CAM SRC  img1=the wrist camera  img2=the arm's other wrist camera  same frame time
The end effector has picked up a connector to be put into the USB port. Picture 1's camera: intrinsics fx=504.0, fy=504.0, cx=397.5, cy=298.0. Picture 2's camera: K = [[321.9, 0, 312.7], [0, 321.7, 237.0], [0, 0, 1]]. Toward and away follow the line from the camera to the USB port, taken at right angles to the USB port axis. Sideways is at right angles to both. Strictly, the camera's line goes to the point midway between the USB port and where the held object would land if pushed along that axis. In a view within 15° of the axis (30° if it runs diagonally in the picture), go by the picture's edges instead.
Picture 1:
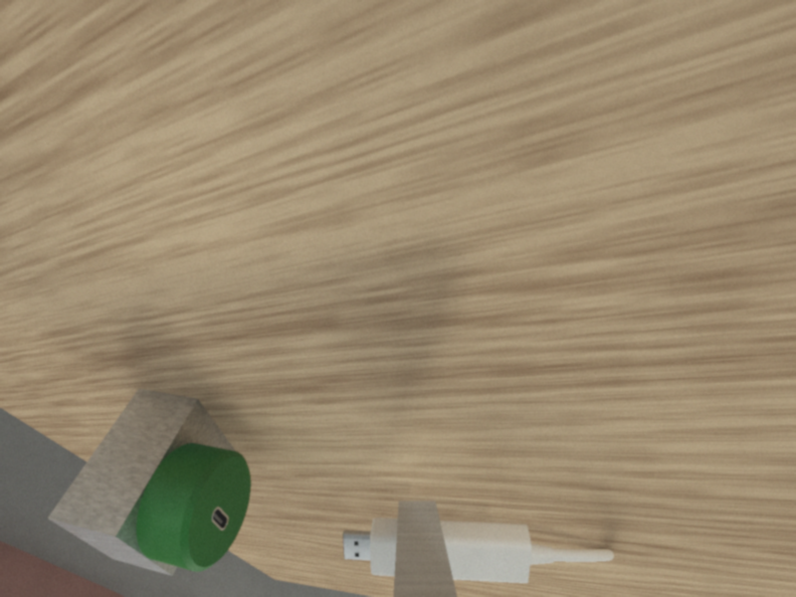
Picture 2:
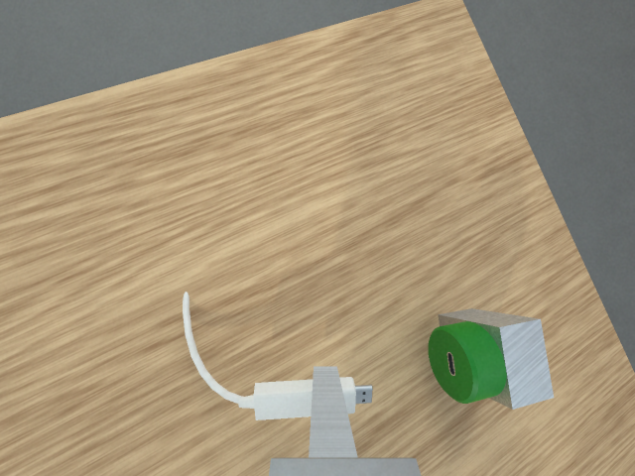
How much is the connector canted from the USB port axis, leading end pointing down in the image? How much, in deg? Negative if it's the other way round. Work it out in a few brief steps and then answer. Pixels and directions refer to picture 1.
Leading end at (344, 544)
30 mm back along its center line: (466, 550)
If it were straight, that would be at (465, 573)
The difference has a component of 23.1 px up in the image
At about 4.7 px/mm, that's 23.1 / 4.7 = 4.9 mm
Its back end leans asin(4.9 / 30) = 9° that way, so its leading end points down in the image
Final answer: 9

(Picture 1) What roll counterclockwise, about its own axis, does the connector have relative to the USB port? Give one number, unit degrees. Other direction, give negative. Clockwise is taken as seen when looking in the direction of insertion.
-26

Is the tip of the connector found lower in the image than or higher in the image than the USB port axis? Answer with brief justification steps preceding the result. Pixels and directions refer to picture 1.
Leading end at (344, 544), USB port at (220, 518)
Gap along the axis ≈ 36.9 mm
Pushed straight in, it lands at (214, 513)
Its miss has a component of 3.9 px up in the image
Scale that way ≈ 4.2 px/mm
Offset = 3.9 / 4.2 = 0.9 mm
Final answer: higher

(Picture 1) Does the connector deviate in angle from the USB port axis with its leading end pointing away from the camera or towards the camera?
towards

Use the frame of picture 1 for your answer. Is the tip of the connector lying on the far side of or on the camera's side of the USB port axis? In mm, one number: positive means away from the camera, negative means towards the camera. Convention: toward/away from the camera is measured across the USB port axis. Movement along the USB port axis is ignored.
-4.1

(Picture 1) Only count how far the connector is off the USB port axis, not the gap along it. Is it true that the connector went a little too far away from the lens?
No
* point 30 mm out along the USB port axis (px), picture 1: (322, 543)
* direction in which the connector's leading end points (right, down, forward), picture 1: [-1.00, -0.01, 0.07]
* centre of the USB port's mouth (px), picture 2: (451, 363)
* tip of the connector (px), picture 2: (371, 393)
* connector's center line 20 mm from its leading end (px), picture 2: (320, 397)
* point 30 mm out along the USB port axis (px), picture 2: (386, 378)
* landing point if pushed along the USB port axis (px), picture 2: (453, 374)
